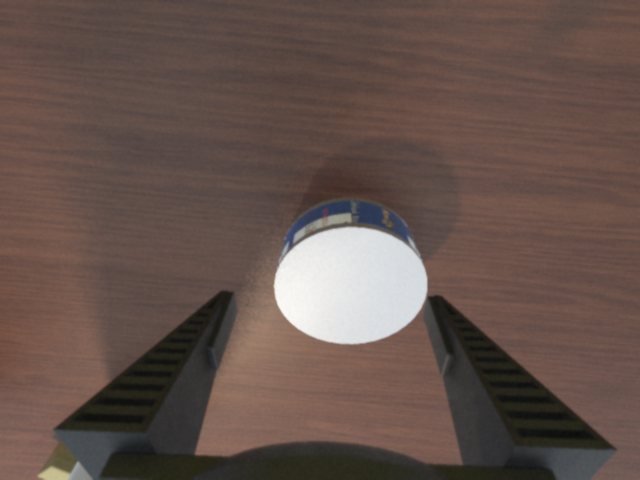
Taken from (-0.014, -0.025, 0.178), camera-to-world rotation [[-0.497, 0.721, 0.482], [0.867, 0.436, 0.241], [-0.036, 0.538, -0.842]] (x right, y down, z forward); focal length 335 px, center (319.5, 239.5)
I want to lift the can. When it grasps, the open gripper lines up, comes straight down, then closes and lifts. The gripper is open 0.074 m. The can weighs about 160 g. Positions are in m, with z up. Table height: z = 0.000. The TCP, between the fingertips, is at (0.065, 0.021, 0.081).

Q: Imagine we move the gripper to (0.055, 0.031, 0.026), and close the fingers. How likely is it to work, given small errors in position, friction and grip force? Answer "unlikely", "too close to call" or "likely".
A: unlikely
